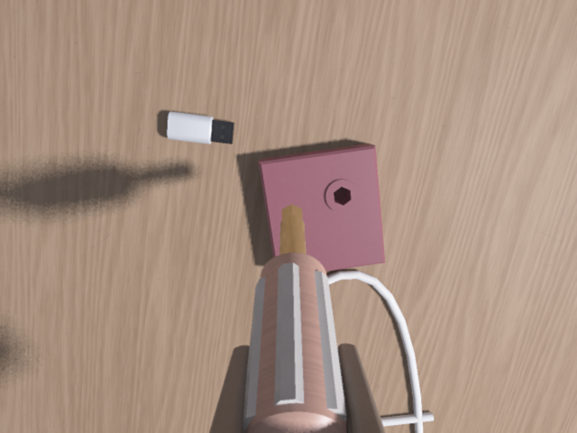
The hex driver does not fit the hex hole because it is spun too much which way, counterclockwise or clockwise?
clockwise

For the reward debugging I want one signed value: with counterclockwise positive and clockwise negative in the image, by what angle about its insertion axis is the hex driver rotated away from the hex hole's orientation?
-6°

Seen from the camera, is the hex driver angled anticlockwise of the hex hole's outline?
No

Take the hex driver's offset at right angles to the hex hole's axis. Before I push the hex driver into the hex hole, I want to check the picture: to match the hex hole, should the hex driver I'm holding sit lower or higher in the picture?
lower

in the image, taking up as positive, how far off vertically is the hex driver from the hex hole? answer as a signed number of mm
+1.9 mm

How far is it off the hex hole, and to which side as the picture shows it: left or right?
29.3 mm to the left

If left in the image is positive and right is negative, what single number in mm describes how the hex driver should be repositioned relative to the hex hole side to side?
-29.3 mm

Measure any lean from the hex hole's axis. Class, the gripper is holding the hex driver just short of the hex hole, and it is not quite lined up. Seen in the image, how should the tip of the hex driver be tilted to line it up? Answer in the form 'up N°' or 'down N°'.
down 17°

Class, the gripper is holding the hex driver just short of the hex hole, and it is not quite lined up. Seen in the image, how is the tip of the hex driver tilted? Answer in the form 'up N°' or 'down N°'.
up 17°
